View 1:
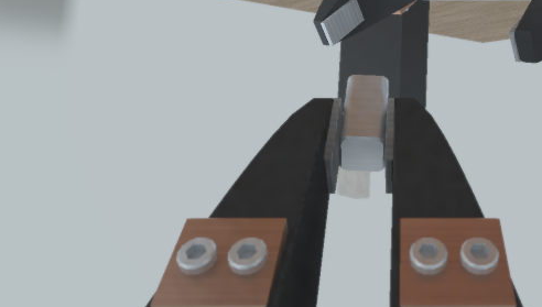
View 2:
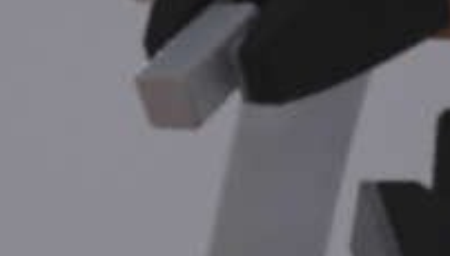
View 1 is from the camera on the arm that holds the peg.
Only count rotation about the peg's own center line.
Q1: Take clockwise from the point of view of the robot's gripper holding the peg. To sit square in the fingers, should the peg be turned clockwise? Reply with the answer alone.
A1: no

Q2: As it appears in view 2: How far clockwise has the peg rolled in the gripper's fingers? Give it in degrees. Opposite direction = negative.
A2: -3

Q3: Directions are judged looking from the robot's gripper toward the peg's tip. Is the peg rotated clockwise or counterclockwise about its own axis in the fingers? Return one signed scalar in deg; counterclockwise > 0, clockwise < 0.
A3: -3
